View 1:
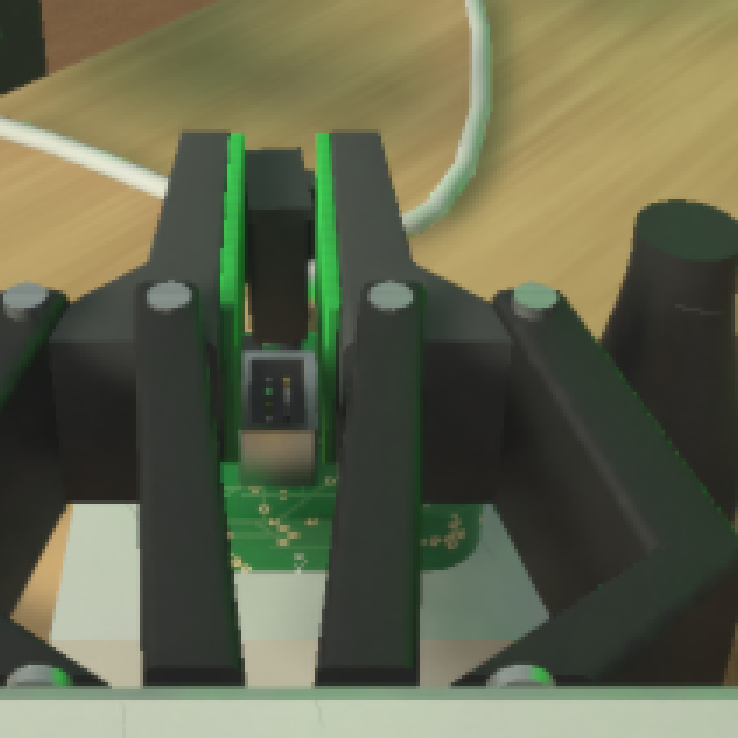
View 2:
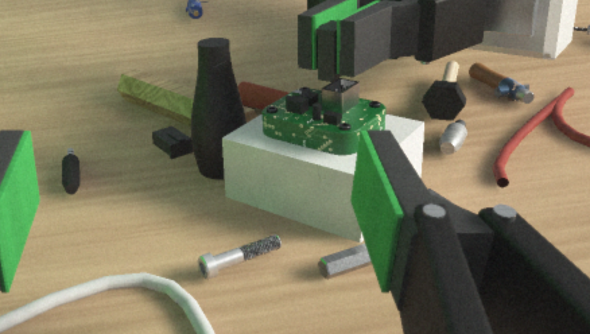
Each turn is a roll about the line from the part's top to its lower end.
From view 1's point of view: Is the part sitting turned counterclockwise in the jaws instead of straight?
Yes
